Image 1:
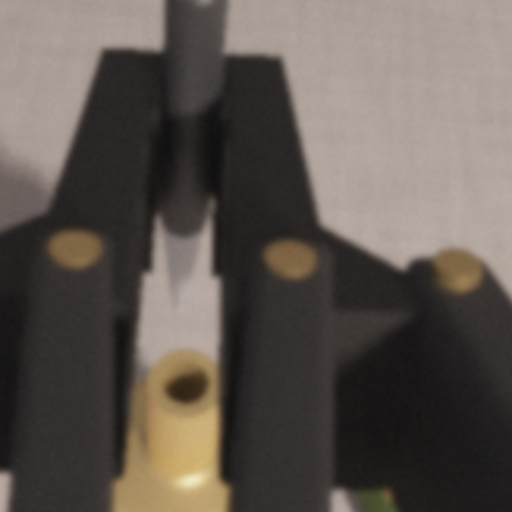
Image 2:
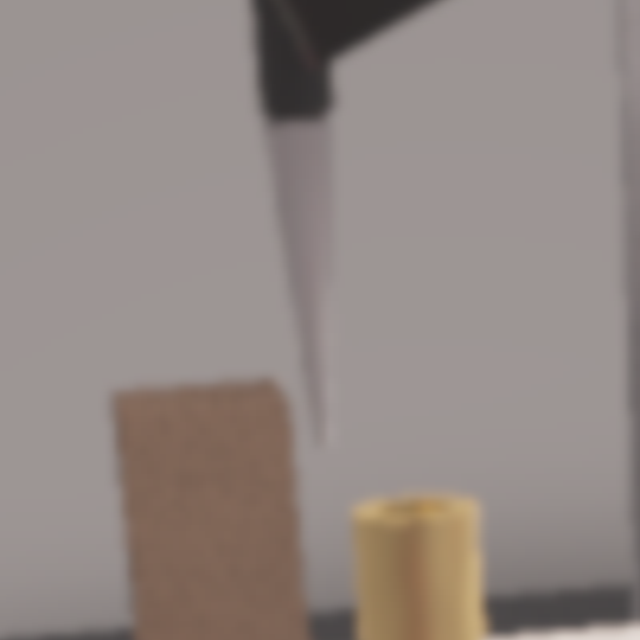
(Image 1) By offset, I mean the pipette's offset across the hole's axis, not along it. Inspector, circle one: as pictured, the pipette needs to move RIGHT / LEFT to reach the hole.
Right
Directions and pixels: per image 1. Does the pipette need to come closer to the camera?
Yes.
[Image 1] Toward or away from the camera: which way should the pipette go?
Toward the camera
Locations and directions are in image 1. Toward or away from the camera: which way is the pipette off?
Away from the camera
